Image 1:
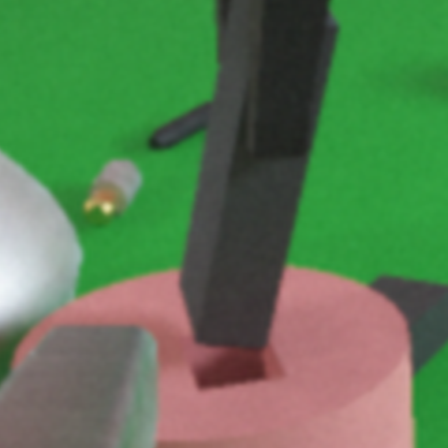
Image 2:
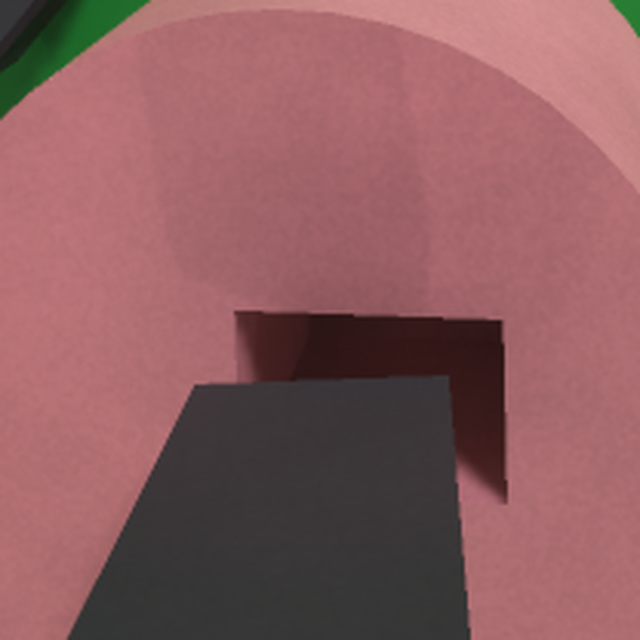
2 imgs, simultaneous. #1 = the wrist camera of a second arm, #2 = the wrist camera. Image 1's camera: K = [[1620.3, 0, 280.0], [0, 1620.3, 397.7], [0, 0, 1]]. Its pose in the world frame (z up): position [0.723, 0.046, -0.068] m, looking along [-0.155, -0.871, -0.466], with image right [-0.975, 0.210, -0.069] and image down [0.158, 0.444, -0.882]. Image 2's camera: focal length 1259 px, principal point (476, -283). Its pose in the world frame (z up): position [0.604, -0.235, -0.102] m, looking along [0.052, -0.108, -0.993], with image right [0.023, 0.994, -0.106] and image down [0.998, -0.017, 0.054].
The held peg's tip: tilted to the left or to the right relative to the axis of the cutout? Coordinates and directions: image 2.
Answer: left
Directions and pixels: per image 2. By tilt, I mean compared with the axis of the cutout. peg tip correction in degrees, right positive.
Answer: 4
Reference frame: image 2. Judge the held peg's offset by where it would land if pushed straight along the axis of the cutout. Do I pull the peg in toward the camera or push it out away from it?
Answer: Pull it in toward the camera, 2.0 mm.
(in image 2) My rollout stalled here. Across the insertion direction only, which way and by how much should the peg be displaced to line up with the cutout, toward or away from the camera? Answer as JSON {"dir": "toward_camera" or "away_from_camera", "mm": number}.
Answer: {"dir": "toward_camera", "mm": 2.0}
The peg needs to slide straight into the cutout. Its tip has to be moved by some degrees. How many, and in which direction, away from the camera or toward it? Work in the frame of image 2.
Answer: 16 degrees, toward the camera.
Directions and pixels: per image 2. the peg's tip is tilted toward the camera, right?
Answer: no
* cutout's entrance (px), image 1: (231, 356)
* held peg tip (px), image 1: (220, 319)
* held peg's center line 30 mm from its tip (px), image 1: (246, 194)
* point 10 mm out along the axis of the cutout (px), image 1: (227, 313)
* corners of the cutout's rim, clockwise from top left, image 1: (178, 337), (261, 324), (287, 377), (198, 391)
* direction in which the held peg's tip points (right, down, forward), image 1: [-0.19, 0.81, 0.55]
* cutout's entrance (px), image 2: (369, 407)
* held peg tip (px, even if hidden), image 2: (322, 464)
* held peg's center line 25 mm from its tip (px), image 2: (298, 601)
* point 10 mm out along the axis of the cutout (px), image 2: (348, 473)
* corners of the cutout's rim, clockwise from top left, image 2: (234, 310), (503, 319), (507, 505), (240, 491)
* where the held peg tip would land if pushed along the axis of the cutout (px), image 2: (340, 415)
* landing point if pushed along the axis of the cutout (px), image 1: (223, 351)
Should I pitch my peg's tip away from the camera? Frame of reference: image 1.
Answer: No.
